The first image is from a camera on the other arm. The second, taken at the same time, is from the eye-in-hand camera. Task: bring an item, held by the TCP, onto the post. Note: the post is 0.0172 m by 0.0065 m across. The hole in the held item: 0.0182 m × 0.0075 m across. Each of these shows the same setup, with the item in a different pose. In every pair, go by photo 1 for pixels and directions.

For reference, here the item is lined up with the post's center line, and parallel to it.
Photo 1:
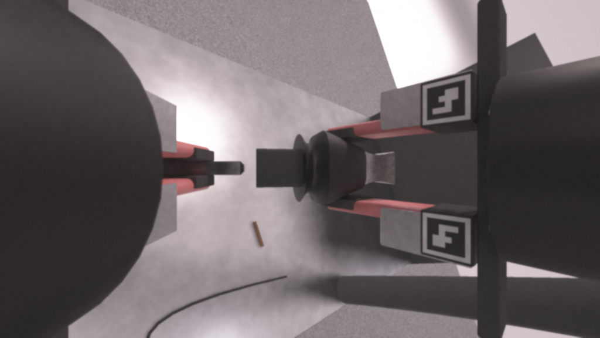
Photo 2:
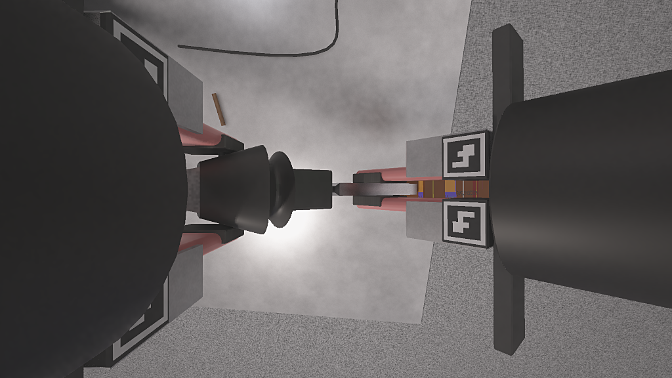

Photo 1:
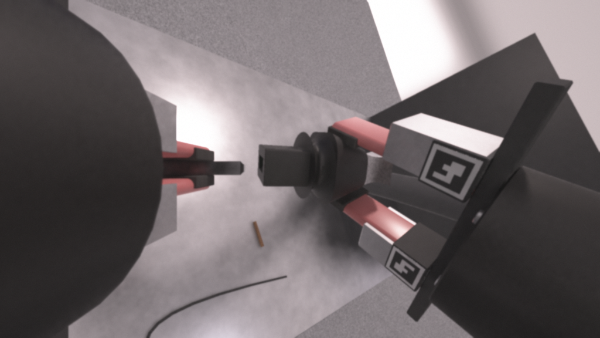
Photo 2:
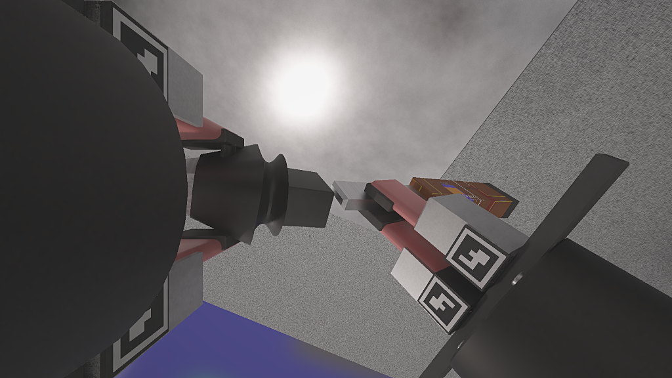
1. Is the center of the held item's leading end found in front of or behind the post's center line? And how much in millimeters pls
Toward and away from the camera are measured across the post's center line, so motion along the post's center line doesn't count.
0.3 mm behind
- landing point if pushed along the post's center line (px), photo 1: x=244, y=163

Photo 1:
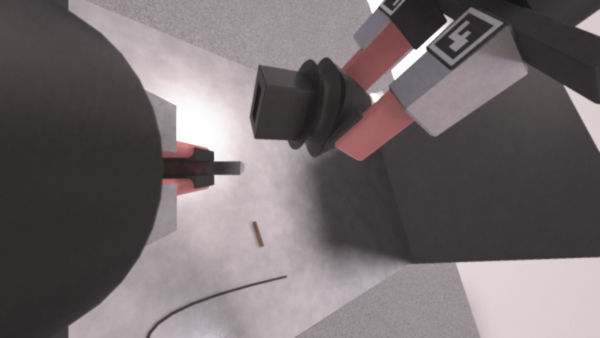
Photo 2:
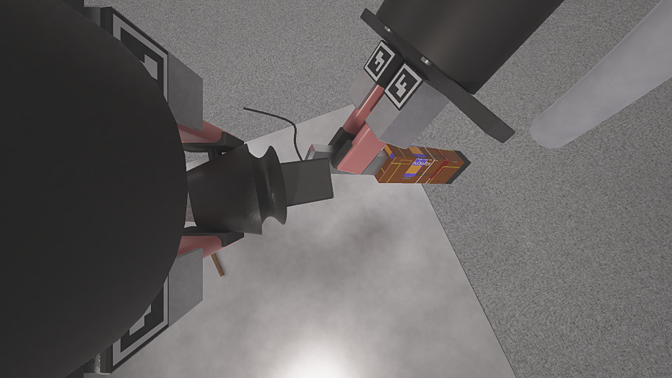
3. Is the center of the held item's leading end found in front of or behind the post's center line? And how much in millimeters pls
9.4 mm in front
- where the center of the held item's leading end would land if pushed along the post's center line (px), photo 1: x=243, y=102

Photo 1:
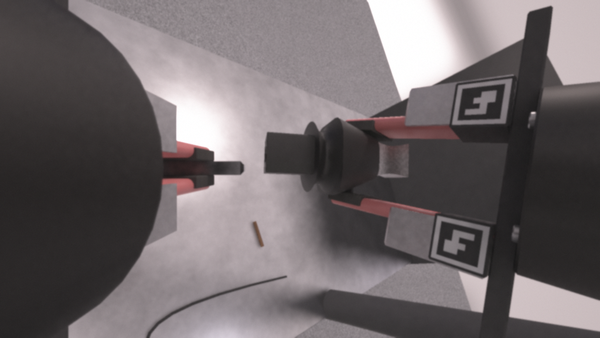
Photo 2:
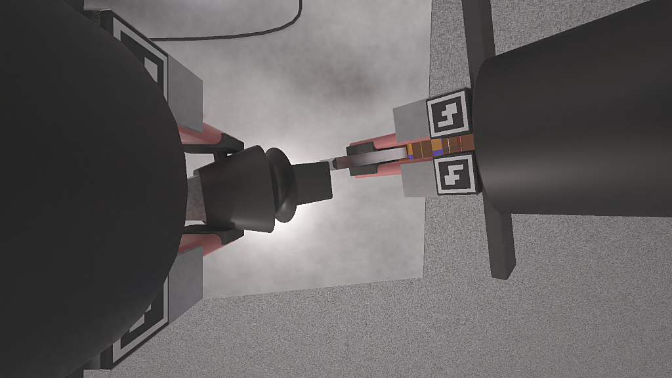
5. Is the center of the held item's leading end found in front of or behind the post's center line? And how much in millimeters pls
4.7 mm in front
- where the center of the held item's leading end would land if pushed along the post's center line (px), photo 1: x=244, y=154

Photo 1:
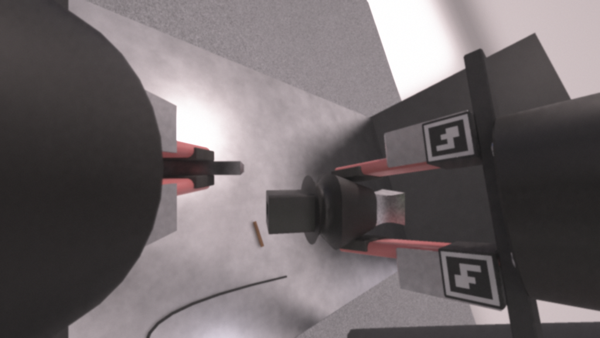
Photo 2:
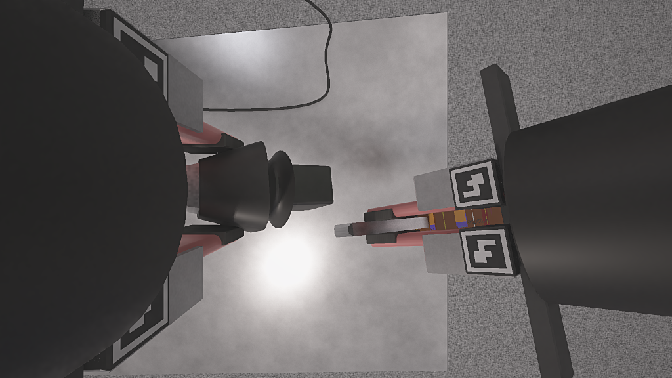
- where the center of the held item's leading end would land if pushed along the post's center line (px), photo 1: x=244, y=210
